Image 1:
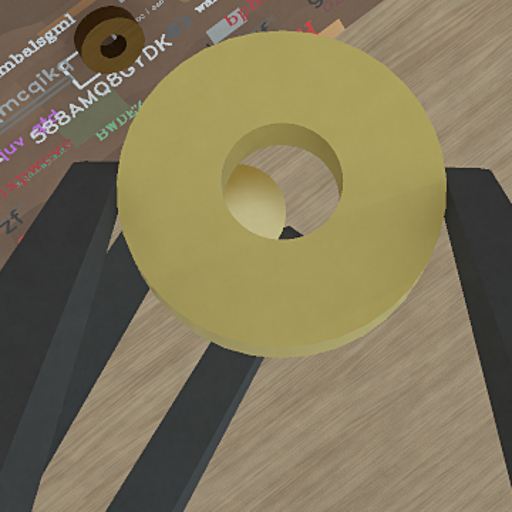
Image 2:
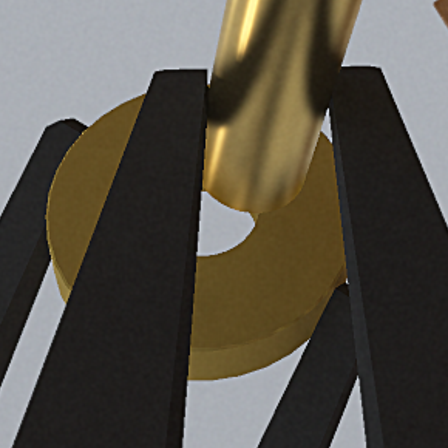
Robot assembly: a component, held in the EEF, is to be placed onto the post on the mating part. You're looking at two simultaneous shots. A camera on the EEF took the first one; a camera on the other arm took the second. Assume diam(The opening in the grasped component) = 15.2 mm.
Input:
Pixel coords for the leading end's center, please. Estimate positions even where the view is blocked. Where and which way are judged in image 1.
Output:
[281, 199]
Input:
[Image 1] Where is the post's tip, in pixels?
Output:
[237, 211]
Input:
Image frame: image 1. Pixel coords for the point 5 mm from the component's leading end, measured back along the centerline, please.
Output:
[281, 188]
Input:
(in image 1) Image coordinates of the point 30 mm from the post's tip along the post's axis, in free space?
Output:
[254, 163]
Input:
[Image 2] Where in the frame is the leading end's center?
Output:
[202, 205]
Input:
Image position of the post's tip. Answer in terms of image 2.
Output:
[250, 165]
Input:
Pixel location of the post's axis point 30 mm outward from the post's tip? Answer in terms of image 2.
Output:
[219, 285]
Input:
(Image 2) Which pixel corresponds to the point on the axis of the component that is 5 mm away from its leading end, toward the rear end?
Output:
[202, 224]
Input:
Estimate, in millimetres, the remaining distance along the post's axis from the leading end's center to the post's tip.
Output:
13.1 mm
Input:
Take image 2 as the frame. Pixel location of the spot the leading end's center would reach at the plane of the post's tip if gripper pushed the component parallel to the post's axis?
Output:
[214, 147]
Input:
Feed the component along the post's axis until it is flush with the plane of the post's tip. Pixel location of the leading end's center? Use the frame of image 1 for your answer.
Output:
[272, 218]
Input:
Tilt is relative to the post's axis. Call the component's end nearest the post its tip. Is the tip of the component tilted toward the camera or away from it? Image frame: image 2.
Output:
toward
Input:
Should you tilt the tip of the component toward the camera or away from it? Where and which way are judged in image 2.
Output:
away
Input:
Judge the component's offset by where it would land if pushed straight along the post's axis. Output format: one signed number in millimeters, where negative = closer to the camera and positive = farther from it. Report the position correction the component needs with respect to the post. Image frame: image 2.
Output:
-1.4
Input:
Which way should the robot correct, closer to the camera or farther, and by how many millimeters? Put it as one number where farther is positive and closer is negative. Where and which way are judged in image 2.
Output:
-1.4 mm
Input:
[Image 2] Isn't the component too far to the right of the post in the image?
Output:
No
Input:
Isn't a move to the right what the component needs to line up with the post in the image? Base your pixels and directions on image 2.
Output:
Yes
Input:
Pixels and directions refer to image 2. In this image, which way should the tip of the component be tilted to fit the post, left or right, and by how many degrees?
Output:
Right, 7 degrees
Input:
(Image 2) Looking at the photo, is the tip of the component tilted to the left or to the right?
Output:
To the left.
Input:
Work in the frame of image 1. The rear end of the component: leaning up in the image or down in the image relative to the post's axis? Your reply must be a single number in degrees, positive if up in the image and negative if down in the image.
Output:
+5
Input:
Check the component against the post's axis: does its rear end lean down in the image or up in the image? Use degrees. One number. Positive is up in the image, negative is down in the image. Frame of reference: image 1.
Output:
+5
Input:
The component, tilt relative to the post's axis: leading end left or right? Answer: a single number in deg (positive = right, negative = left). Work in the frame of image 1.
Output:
+6
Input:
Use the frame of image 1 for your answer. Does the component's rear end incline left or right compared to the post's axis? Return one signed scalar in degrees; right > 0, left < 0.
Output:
-6
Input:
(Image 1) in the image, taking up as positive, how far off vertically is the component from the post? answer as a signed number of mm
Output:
-0.8 mm
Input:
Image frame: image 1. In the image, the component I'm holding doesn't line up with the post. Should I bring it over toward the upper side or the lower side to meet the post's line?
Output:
upper
